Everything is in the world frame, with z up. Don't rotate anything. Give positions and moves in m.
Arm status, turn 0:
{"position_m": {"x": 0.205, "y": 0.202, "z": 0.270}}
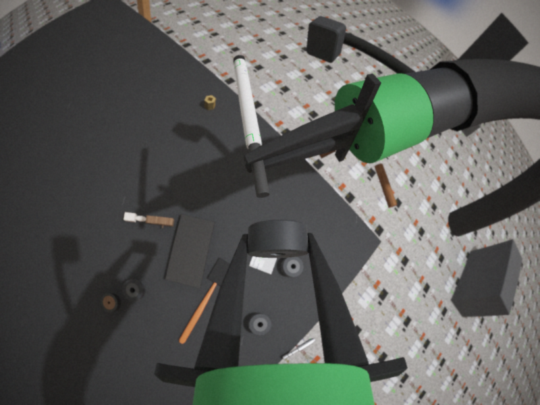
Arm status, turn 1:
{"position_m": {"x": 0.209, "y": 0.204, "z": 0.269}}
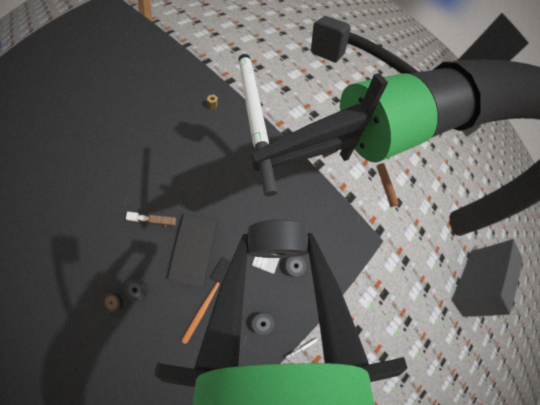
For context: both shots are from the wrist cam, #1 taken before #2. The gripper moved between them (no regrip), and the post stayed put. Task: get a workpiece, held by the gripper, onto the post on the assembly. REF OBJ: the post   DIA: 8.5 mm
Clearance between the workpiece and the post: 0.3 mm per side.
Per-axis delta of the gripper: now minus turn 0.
{"x": 0.004, "y": 0.002, "z": -0.001}
